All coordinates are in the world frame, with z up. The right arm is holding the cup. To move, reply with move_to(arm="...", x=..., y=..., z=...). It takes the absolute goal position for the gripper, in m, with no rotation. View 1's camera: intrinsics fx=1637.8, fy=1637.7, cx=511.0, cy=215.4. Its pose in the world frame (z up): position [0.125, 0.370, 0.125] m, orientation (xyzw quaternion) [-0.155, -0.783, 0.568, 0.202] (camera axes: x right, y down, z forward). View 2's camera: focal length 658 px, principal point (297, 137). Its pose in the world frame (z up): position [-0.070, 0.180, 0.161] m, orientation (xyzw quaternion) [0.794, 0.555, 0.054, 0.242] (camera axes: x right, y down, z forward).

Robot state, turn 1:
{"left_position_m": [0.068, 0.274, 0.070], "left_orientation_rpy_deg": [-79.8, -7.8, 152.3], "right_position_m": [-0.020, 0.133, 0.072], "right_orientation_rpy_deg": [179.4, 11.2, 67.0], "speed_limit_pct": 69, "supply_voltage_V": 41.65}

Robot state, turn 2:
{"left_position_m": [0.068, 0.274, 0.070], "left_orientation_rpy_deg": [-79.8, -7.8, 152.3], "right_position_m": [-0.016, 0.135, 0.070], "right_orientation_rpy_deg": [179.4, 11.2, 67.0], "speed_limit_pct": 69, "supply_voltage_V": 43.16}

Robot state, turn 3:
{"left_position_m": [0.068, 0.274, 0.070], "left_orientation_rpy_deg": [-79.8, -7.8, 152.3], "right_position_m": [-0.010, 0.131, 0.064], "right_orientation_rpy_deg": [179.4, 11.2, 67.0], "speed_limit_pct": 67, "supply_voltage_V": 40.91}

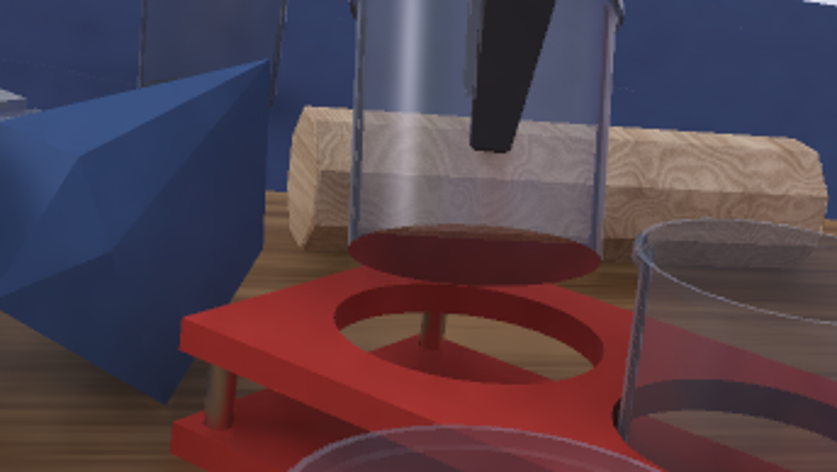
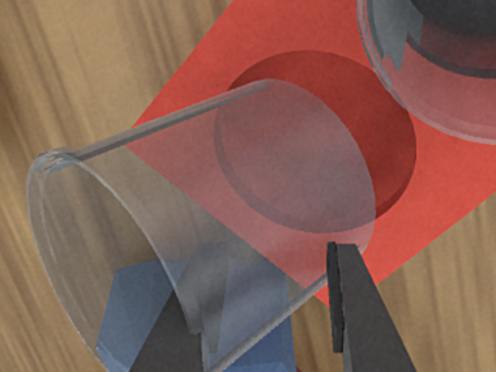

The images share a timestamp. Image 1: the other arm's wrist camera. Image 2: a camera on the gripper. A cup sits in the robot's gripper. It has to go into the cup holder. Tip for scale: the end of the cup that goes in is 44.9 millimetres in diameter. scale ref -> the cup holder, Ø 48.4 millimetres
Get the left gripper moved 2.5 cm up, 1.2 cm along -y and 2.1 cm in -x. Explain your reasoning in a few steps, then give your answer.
Now at [0.068, 0.274, 0.070]
Move by [-0.021, -0.012, 0.025]
x: 0.068 - 0.021 = 0.047
y: 0.274 - 0.012 = 0.262
z: 0.070 + 0.025 = 0.095
Final answer: move_to(arm="left", x=0.047, y=0.262, z=0.095)
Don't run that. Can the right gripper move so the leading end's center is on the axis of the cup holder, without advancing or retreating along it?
move_to(arm="right", x=-0.010, y=0.133, z=0.064)
